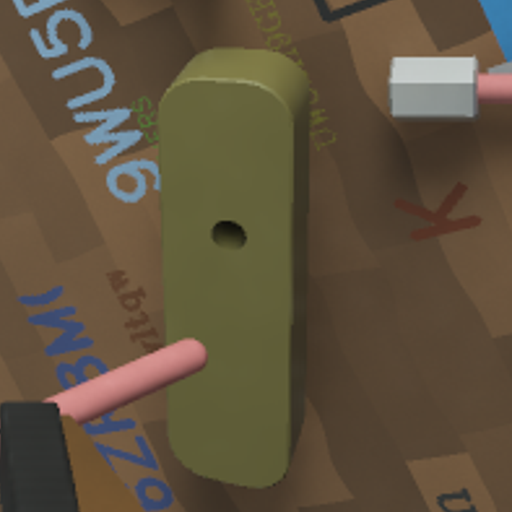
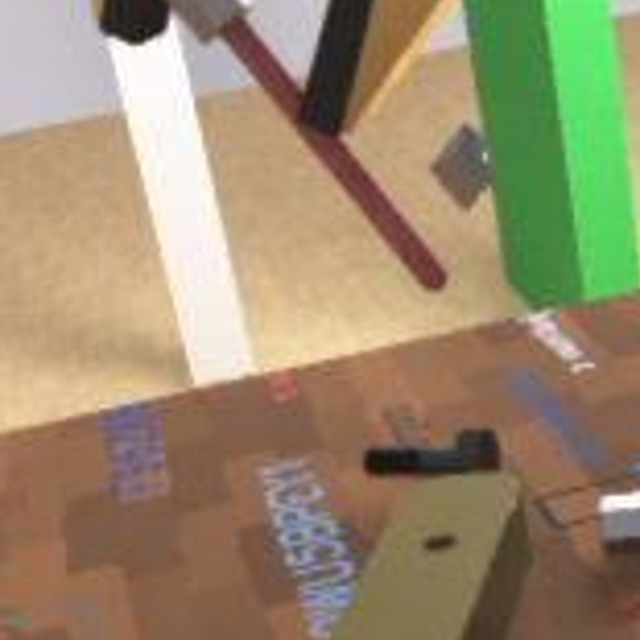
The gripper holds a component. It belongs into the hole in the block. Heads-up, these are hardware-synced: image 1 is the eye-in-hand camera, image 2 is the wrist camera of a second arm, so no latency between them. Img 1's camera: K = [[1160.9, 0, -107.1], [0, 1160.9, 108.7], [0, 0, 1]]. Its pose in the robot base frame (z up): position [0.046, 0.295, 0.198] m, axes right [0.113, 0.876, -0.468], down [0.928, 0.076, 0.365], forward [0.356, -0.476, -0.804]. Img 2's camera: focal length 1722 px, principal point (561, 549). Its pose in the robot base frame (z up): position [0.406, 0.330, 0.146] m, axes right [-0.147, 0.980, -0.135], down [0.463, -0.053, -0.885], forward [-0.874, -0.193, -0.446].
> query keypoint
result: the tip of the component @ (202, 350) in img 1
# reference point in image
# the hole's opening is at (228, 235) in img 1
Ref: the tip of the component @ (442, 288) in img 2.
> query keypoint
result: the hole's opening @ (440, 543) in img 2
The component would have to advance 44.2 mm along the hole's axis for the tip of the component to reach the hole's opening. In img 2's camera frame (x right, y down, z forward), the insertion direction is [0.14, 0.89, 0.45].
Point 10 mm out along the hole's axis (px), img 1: (214, 262)
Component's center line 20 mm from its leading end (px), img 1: (90, 400)
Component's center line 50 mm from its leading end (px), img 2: (242, 40)
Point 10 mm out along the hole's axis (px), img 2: (430, 491)
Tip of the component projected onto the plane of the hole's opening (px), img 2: (483, 526)
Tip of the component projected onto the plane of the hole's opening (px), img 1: (268, 212)

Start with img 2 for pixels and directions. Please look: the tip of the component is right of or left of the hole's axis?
Right

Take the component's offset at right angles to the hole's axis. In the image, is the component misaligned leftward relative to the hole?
No

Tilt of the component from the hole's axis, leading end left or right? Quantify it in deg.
Right, 29 degrees

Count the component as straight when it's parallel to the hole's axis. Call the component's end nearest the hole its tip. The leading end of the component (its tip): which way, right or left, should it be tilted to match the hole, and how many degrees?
Left, 29°

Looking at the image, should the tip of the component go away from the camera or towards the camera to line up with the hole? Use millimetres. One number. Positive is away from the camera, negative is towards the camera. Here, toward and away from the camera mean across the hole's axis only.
-3.4

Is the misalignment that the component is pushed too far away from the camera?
Yes

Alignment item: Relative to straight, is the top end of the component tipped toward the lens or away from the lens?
The top end is tipped 12° away from the lens.

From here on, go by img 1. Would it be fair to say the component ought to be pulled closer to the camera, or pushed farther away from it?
pushed
